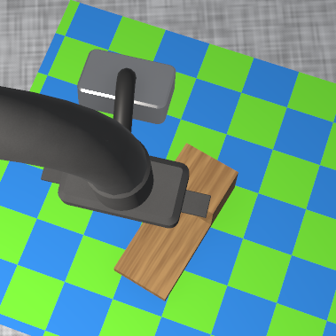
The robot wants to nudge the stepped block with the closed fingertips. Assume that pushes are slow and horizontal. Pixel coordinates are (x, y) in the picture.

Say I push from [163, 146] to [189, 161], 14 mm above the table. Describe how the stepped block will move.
It slides, and turns clockwise by about 20° (seen from above).
